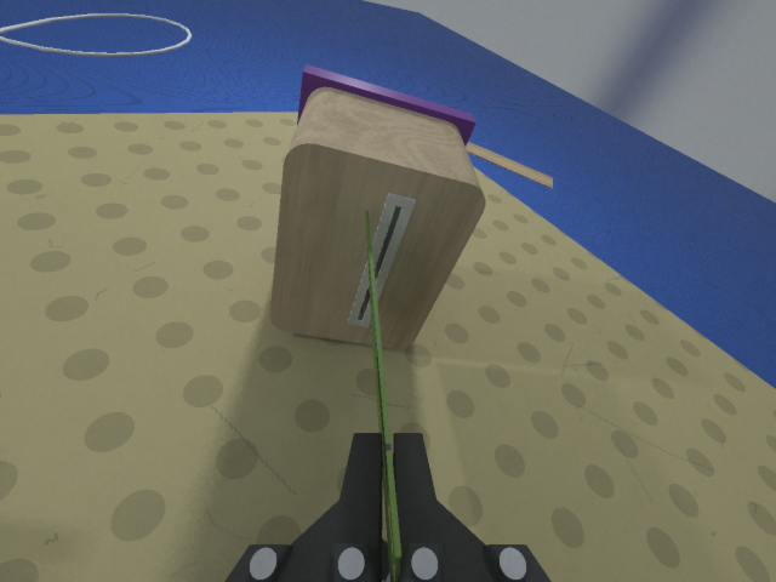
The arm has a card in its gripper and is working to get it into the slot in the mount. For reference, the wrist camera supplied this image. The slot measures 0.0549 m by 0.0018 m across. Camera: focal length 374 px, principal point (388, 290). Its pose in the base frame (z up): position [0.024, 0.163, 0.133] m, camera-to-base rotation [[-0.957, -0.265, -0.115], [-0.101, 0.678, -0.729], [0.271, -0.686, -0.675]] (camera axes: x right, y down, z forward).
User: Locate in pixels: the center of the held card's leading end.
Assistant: (370, 276)
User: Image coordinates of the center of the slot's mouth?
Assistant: (376, 272)
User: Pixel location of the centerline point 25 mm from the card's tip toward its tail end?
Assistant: (374, 332)
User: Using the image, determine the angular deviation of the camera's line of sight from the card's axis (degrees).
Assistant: 43
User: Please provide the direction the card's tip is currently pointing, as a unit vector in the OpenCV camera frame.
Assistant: [-0.09, -0.70, 0.71]
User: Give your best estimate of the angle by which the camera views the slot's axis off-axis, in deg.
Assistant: 42
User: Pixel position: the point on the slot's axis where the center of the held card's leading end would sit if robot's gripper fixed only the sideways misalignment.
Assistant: (376, 278)
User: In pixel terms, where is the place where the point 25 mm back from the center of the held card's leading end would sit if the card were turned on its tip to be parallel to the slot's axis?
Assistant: (369, 333)
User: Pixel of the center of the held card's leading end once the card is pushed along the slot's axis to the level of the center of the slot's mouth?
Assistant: (370, 270)
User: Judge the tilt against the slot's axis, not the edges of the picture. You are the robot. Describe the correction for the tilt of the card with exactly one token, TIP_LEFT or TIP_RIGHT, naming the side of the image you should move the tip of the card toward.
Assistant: TIP_RIGHT
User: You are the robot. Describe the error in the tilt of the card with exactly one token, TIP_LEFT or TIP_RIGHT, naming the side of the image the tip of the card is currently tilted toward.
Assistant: TIP_LEFT
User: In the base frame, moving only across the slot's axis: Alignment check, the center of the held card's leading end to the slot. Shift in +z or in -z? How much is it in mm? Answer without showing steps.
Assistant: 0.0 mm
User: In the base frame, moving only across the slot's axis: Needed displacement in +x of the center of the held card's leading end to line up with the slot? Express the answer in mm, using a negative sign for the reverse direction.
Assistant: -2.4
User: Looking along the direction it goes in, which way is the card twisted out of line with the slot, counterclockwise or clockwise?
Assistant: It's twisted 16° counterclockwise out of line.
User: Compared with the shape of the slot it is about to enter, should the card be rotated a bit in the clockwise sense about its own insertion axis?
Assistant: Yes
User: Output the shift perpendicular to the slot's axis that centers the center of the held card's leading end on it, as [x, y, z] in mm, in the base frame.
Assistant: [-2.4, -0.3, 0.0]
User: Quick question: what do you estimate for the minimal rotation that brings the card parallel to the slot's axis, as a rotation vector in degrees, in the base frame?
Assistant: [-1, 0, -4]
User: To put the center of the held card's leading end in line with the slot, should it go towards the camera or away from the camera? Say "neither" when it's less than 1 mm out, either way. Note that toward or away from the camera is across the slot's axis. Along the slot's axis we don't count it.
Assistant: neither
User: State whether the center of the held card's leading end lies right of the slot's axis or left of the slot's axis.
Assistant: left
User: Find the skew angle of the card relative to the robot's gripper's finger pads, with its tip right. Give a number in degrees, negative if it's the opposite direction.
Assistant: -5
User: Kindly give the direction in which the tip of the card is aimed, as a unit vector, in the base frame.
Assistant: [0.19, -0.98, -0.02]
